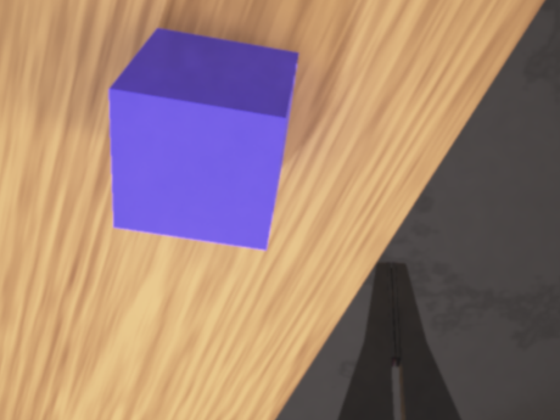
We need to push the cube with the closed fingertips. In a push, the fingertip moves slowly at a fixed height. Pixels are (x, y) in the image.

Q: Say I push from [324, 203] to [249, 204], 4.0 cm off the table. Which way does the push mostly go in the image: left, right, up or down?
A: left

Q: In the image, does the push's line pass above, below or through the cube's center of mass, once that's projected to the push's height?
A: Below it

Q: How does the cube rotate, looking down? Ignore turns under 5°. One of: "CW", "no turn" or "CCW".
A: CW
